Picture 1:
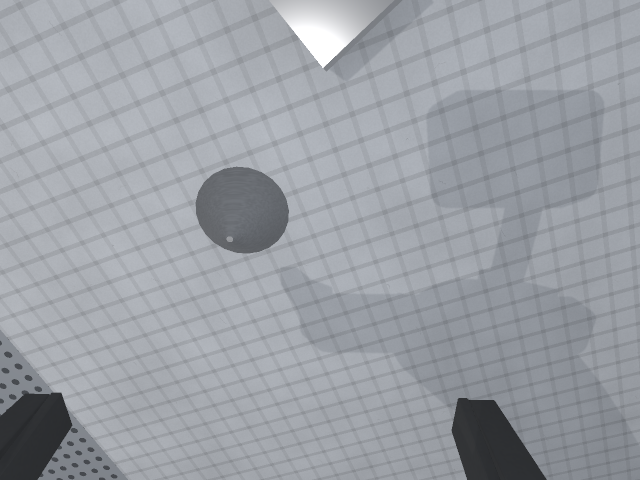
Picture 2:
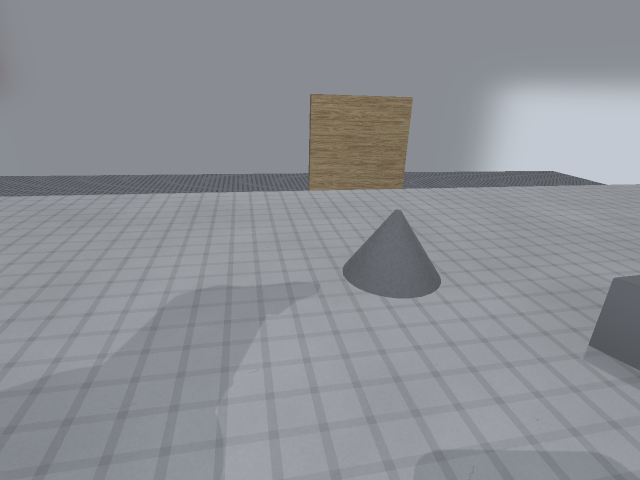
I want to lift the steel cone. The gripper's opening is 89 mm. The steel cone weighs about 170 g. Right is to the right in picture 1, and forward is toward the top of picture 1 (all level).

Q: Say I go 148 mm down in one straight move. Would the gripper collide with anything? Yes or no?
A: Yes
